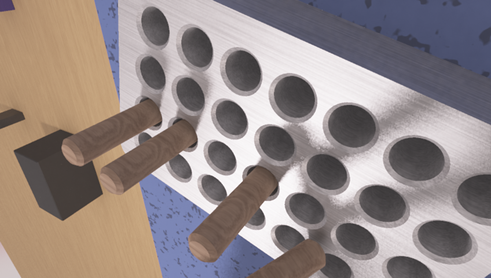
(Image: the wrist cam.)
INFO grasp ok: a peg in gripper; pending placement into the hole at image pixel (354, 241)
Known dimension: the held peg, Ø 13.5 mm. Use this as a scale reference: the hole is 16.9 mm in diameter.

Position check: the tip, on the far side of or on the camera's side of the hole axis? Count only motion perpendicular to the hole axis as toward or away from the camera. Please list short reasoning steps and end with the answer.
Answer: Tip at (318, 250), hole at (354, 241)
Gap along the axis ≈ 3.5 mm
Pushed straight in, it lands at (320, 245)
Its miss has a component of 18.7 px away from the camera
Scale that way ≈ 1.56 px/mm
Offset = 18.7 / 1.56 = 12.0 mm
Final answer: Far side

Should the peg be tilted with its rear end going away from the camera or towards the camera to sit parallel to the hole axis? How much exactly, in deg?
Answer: Towards, 11 deg

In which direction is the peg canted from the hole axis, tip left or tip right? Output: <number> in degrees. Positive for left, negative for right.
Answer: -25

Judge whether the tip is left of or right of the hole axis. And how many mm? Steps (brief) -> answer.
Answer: Tip at (318, 250), hole at (354, 241)
Gap along the axis ≈ 3.5 mm
Pushed straight in, it lands at (320, 245)
Its miss has a component of 28.7 px left
Scale that way ≈ 2.44 px/mm
Offset = 28.7 / 2.44 = 11.8 mm
Final answer: Left, 11.8 mm
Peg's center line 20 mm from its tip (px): (282, 274)
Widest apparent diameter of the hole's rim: 43 px
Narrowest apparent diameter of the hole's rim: 28 px
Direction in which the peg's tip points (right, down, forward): [0.84, -0.36, 0.40]
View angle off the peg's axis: 65 deg
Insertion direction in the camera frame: [0.52, -0.44, 0.73]
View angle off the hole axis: 46 deg
